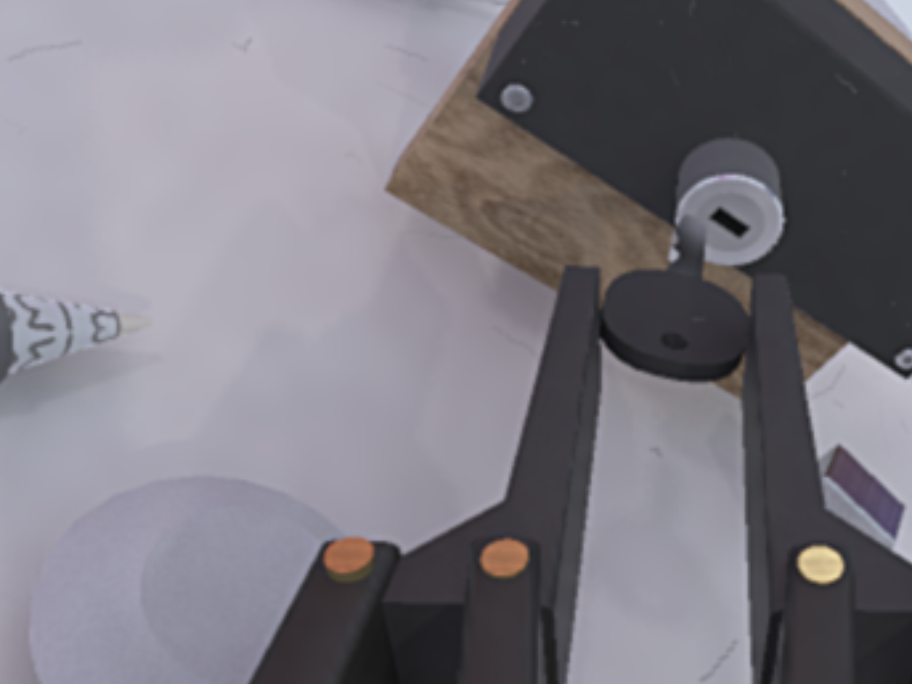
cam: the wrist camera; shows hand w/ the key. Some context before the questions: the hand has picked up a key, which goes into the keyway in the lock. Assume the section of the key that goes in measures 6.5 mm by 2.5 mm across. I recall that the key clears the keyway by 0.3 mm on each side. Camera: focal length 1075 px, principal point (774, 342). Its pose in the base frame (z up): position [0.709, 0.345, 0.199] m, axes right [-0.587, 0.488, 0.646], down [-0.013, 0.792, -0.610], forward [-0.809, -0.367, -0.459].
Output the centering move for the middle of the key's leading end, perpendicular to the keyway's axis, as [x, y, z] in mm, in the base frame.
[-6.1, 4.5, 2.0]
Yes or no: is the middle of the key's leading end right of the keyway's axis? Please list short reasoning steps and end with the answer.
Tip at (688, 221), keyway at (729, 222)
Gap along the axis ≈ 4.4 mm
Pushed straight in, it lands at (688, 207)
Its miss has a component of 41.1 px left
Scale that way ≈ 5.68 px/mm
Offset = 41.1 / 5.68 = 7.2 mm
=> No
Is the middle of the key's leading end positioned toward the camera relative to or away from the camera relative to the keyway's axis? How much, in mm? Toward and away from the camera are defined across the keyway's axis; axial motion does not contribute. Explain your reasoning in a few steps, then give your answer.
Tip at (688, 221), keyway at (729, 222)
Gap along the axis ≈ 4.4 mm
Pushed straight in, it lands at (688, 207)
Its miss has a component of 14.8 px toward the camera
Scale that way ≈ 4.82 px/mm
Offset = 14.8 / 4.82 = 3.1 mm
=> Toward, 3.1 mm
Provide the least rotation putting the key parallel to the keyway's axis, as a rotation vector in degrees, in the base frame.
[0, 0, 4]
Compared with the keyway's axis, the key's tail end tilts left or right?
Left
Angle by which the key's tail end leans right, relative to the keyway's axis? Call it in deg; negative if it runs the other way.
-3
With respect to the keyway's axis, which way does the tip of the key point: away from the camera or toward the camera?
Away
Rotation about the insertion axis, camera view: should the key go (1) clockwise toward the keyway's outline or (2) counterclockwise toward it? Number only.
1
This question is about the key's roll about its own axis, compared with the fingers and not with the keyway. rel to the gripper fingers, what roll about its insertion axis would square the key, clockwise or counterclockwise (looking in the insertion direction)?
counterclockwise
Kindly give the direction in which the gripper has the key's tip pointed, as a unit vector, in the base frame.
[-0.64, -0.77, 0.00]
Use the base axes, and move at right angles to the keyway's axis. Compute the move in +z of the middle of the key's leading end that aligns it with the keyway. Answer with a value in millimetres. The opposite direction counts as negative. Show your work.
Move right ≈ 7.2 mm, along [-0.63, 0.46, 0.62]
Move away from the camera ≈ 3.1 mm, along [-0.50, 0.36, -0.79]
z: 7.2 × 0.62 + 3.1 × -0.79 = 2.0 mm
=> 2.0
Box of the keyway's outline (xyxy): [708, 206, 751, 239]
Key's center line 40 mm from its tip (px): (669, 364)
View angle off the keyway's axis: 33 deg
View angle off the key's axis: 31 deg
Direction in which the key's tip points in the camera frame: [0.00, -0.60, 0.80]
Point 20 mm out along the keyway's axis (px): (731, 289)
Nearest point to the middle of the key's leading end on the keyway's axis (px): (730, 236)
